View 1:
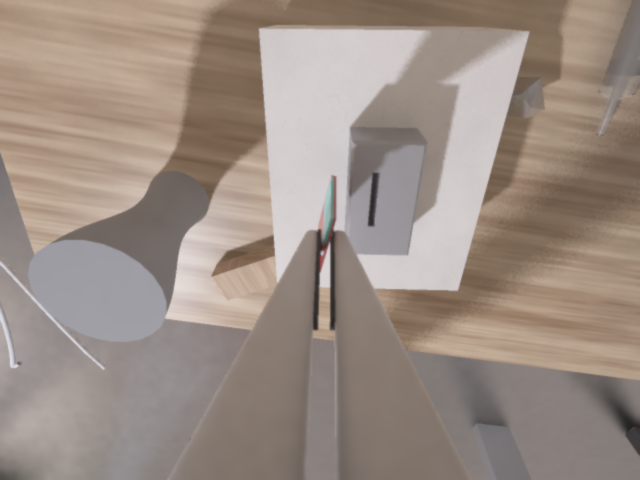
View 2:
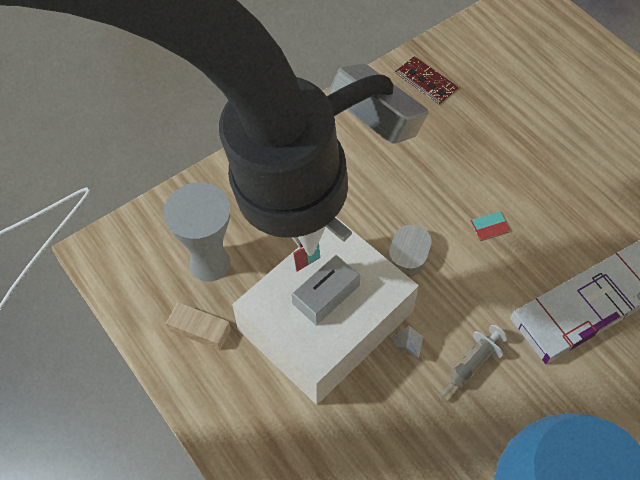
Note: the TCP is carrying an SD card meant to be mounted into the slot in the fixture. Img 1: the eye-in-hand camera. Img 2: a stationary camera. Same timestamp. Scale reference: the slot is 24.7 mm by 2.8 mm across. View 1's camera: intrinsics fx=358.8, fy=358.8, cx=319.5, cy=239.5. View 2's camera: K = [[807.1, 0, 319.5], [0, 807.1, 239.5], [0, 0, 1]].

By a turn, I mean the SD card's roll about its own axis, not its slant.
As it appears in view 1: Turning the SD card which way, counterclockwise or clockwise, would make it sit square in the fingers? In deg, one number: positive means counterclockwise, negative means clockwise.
12
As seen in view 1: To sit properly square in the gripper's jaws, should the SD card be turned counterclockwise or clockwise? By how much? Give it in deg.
12 degrees counterclockwise
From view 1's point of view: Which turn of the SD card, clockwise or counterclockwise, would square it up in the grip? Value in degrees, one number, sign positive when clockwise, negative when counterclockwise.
-12
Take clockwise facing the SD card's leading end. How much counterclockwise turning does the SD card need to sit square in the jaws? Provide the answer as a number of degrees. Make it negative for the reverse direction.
-12
